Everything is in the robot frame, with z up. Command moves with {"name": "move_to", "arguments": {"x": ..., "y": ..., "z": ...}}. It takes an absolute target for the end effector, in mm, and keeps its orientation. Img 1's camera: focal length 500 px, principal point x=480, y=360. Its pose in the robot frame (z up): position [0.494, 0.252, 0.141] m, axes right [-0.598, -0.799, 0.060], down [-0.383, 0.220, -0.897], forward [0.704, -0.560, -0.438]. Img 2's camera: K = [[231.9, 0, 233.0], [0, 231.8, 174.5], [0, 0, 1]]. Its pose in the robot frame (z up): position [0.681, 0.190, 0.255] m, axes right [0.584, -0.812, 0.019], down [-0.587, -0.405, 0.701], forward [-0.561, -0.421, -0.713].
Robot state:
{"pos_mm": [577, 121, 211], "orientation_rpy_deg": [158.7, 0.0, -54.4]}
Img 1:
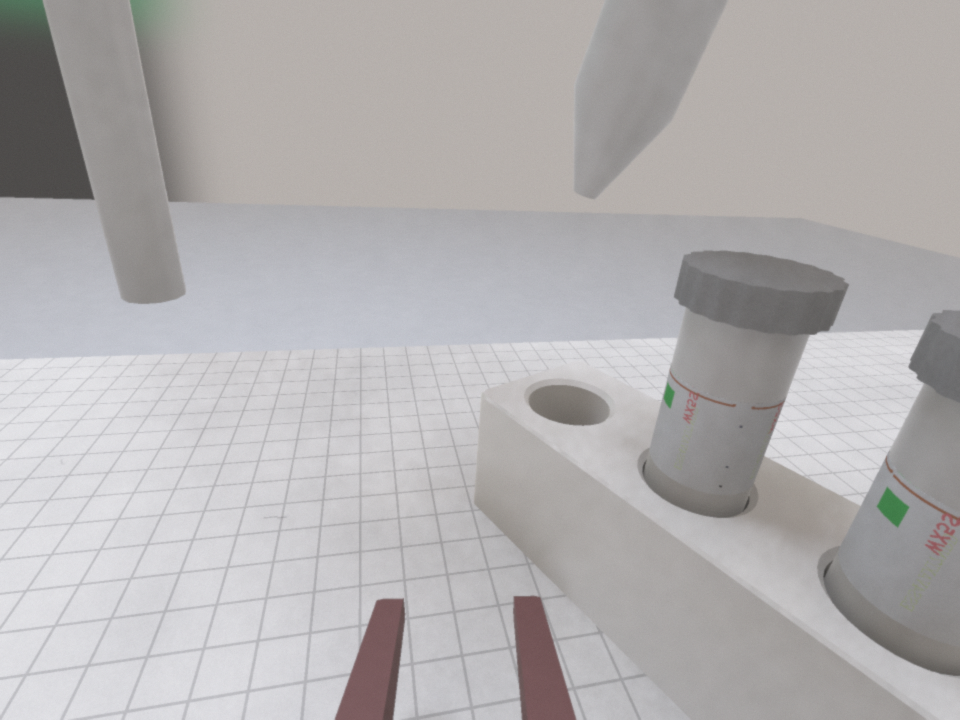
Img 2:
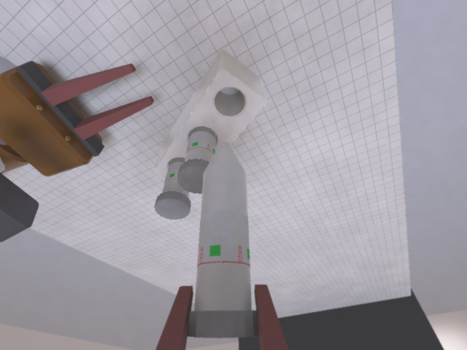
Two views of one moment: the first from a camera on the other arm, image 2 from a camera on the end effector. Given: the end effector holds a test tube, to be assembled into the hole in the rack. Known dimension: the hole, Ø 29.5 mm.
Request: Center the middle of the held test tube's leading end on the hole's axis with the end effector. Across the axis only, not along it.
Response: {"name": "move_to", "arguments": {"x": 575, "y": 115, "z": 211}}

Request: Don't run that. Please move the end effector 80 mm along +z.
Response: {"name": "move_to", "arguments": {"x": 577, "y": 121, "z": 291}}

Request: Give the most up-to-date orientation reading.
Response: [158.7, 0.0, -54.4]
